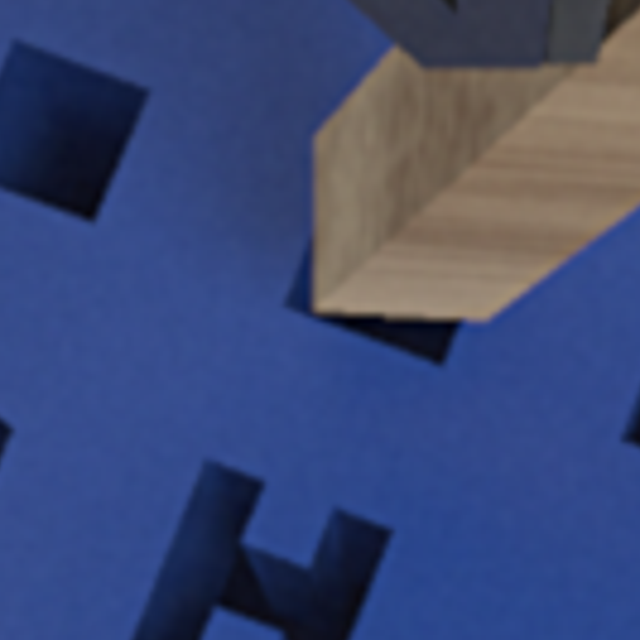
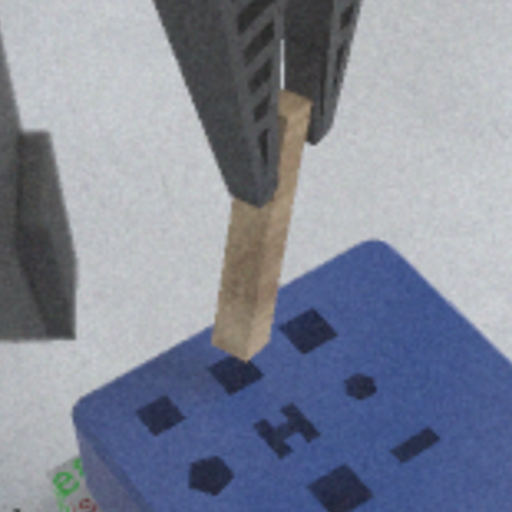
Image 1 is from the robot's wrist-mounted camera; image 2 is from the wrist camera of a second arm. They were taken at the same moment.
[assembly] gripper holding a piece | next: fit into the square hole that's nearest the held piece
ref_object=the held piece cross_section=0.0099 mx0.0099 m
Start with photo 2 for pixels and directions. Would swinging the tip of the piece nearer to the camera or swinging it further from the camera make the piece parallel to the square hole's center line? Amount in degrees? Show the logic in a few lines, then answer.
Tip at (239, 343)
50 mm back along its center line: (270, 157)
If it were straight, that would be at (233, 192)
The difference has a component of 41.2 px further from the camera
At about 3.42 px/mm, that's 41.2 / 3.42 = 12.0 mm
Its rear end leans asin(12.0 / 50) = 14° that way, so its tip points nearer to the camera
So: 14° further

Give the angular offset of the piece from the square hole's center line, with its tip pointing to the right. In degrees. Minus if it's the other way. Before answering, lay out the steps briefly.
Tip at (239, 343)
50 mm back along its center line: (270, 157)
If it were straight, that would be at (233, 192)
The difference has a component of 38.9 px to the right
At about 4.75 px/mm, that's 38.9 / 4.75 = 8.2 mm
Its rear end leans asin(8.2 / 50) = 9° that way, so its tip points to the left
So: -9

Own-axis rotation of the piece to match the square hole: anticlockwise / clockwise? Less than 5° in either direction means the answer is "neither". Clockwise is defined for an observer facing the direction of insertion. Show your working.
Across its tip, its midline runs from (222, 334) to (257, 352)
Matched to the square hole, that would run from (227, 332) to (251, 355)
So it's rolled about 22° anticlockwise
So: Clockwise

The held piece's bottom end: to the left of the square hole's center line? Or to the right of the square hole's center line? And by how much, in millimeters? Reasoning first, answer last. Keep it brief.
Tip at (239, 343), square hole at (235, 372)
Gap along the axis ≈ 11.5 mm
Pushed straight in, it lands at (240, 373)
Its miss has a component of 5.2 px to the right
Scale that way ≈ 4.09 px/mm
Offset = 5.2 / 4.09 = 1.3 mm
So: 1.3 mm right
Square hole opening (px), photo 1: (394, 258)
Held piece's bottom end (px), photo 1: (400, 228)
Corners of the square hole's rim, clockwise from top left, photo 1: (345, 151), (505, 211), (443, 368), (282, 307)
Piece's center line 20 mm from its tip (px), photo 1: (509, 128)
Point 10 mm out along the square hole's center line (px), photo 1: (390, 215)
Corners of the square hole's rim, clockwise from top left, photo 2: (206, 368), (240, 349), (265, 376), (230, 396)
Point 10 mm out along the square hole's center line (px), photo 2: (234, 347)
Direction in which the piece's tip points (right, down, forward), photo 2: [-0.12, 0.73, 0.68]
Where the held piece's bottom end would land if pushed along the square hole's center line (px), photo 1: (403, 277)
